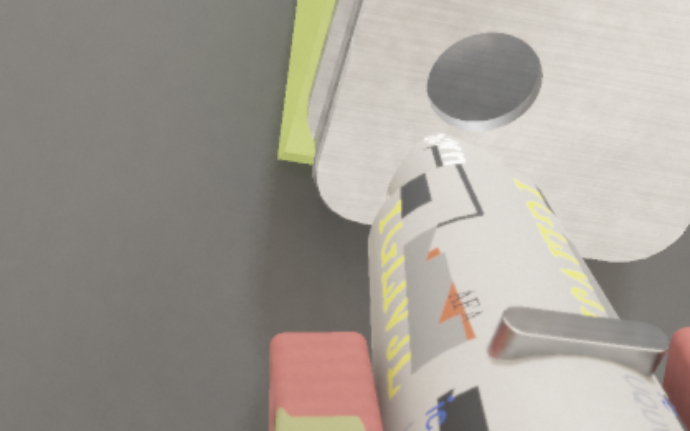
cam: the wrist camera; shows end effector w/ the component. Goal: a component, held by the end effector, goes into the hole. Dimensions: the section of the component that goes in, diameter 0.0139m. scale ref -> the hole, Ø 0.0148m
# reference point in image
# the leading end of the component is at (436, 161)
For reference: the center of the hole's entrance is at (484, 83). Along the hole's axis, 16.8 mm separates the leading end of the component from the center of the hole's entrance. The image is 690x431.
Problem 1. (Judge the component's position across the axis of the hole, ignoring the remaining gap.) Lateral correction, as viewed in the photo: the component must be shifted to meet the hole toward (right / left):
Right
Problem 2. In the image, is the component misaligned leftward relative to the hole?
Yes
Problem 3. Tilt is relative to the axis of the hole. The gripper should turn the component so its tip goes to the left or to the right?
So the tip goes to the right.
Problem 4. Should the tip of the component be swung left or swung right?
It should be swung right.
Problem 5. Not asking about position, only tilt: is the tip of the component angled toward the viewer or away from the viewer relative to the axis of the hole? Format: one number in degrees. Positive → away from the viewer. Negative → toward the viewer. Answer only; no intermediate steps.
-1
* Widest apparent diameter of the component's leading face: 65 px
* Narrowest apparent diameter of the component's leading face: 51 px
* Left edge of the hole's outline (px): (428, 99)
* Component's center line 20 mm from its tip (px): (469, 270)
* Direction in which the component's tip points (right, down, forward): [-0.07, -0.65, 0.75]
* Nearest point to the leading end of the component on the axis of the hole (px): (507, 159)
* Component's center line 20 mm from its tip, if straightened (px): (461, 270)
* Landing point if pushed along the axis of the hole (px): (419, 84)
